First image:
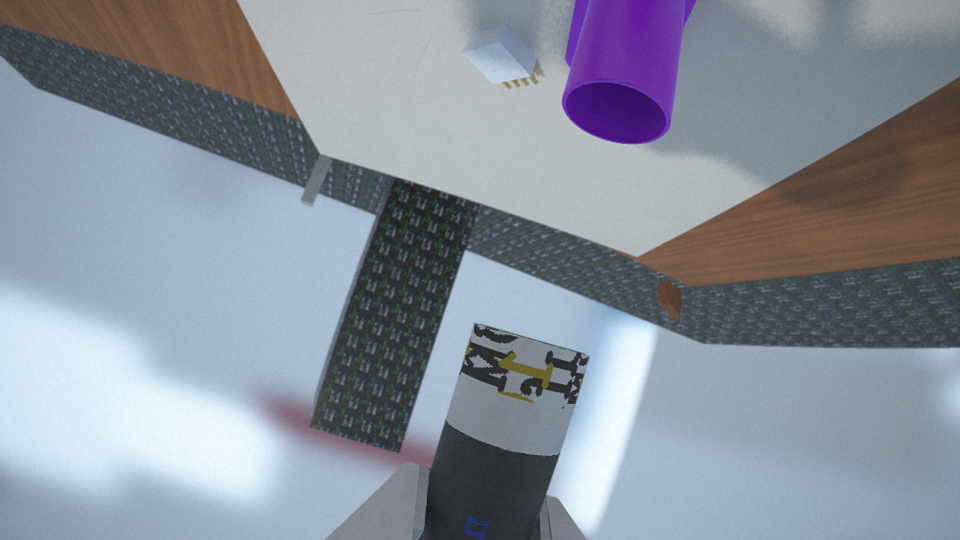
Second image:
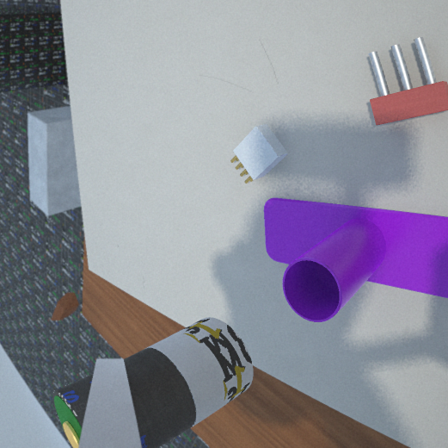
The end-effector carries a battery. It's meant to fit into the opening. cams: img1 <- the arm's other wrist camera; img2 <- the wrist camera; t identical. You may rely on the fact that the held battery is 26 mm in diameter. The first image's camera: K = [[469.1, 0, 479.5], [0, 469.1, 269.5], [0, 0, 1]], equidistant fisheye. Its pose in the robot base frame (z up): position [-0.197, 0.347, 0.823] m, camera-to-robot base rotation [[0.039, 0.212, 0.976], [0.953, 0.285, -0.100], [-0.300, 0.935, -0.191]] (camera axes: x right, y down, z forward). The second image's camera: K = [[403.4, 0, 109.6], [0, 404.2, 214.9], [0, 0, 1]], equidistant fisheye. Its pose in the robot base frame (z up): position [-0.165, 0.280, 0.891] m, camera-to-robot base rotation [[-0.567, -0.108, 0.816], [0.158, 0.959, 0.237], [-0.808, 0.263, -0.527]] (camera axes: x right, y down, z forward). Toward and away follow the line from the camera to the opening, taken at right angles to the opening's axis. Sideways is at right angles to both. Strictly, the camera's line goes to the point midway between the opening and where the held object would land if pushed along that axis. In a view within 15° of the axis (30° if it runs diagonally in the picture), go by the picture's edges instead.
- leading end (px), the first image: (532, 338)
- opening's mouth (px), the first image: (615, 114)
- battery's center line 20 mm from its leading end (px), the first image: (505, 426)
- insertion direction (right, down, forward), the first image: [0.30, -0.93, 0.19]
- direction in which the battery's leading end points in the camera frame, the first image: [0.28, -0.95, 0.11]
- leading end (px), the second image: (222, 355)
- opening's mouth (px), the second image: (310, 291)
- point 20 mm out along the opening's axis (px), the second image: (286, 311)
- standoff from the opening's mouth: 62 mm
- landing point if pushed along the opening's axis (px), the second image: (318, 280)
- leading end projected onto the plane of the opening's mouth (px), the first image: (596, 101)
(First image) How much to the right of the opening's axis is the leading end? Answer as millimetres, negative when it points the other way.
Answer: -5
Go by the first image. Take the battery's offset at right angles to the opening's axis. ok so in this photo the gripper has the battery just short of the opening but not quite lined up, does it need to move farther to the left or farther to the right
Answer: farther to the right
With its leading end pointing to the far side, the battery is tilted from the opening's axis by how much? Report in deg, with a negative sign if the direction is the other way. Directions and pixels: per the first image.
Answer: -5
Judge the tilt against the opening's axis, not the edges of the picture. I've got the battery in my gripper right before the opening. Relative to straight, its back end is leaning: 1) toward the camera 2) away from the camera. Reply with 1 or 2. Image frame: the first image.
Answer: 2
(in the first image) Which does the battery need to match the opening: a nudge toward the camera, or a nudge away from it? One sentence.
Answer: It needs a nudge away from the camera.
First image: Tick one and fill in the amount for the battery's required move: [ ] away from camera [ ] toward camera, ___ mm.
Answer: Away from camera, 4 mm
